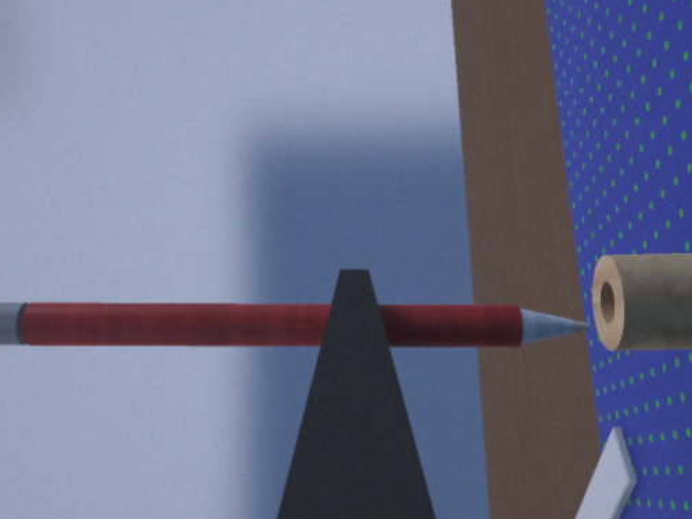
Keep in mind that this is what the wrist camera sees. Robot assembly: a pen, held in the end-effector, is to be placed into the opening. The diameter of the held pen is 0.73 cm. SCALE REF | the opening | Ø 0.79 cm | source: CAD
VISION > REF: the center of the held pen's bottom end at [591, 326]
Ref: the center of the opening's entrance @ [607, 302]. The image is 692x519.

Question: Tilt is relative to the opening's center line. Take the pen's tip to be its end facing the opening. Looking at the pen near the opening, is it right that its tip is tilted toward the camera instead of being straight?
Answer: No
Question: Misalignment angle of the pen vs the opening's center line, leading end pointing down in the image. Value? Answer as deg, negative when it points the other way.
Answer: 1.4
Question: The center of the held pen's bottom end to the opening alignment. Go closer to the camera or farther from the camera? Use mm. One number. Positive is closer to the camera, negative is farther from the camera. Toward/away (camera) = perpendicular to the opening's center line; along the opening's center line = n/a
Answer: -9.5
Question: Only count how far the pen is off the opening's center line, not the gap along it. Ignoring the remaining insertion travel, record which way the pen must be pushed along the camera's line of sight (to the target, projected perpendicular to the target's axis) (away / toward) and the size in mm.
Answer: Away, 9.5 mm
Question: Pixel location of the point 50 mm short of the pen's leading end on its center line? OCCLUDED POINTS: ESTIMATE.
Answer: [299, 325]
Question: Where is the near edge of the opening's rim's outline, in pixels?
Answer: [614, 302]
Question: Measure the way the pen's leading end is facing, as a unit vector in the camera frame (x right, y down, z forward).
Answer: [1.00, 0.01, 0.01]
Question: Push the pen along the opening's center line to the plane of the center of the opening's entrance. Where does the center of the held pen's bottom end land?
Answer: [627, 325]
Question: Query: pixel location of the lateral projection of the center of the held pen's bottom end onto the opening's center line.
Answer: [573, 303]
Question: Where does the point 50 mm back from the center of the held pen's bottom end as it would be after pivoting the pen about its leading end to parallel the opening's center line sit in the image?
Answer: [300, 332]
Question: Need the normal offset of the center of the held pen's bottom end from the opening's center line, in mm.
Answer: 10.4 mm
